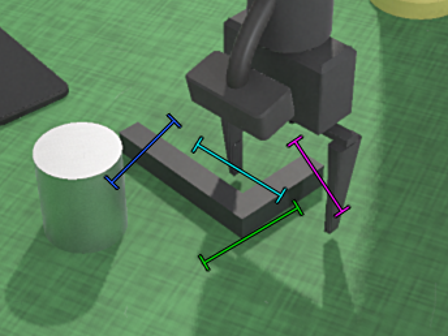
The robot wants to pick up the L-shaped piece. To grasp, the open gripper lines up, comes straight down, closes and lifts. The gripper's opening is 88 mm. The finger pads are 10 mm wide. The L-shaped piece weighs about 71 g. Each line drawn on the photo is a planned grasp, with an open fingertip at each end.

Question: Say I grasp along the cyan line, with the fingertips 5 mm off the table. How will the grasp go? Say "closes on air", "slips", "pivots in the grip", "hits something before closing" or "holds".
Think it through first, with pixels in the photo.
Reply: Open fingertips: (197, 144) and (281, 195)
Way in: a finger hits the L-shaped piece at (287, 179).
Answer: hits something before closing
